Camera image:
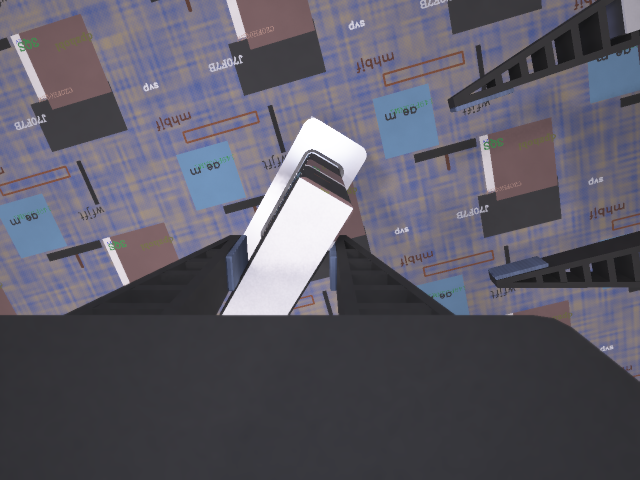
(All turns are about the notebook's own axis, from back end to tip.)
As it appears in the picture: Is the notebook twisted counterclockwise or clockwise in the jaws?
clockwise

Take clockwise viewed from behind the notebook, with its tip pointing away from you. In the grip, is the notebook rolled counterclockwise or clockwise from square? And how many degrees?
clockwise, 30°

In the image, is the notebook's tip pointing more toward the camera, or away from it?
away
